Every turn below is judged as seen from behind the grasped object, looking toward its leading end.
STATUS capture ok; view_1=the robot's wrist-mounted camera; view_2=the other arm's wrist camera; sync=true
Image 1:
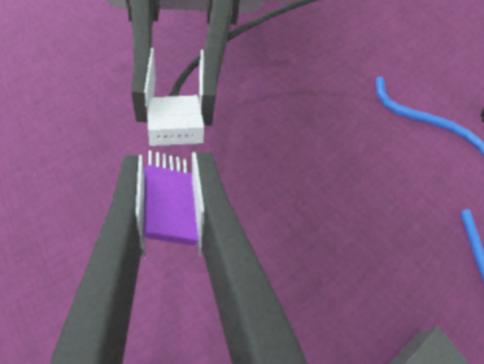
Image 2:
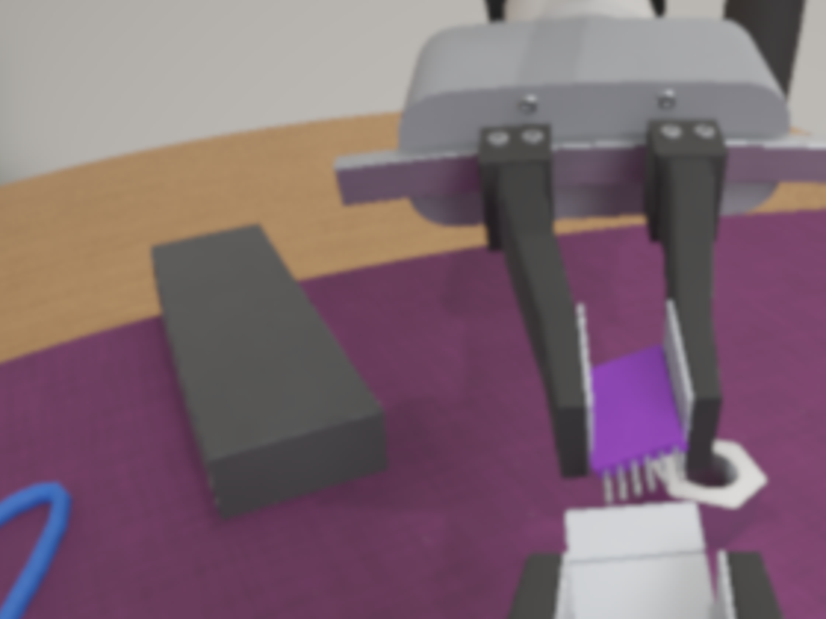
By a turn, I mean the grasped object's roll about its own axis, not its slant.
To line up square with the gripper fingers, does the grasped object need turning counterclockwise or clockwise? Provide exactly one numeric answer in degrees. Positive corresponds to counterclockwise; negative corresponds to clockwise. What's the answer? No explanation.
22
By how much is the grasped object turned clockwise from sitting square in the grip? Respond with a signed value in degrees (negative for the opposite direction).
22
